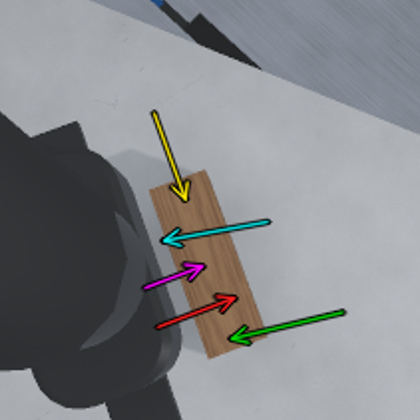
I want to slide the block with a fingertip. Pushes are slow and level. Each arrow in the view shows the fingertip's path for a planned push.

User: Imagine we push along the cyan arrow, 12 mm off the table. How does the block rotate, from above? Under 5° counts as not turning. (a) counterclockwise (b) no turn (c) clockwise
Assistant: a
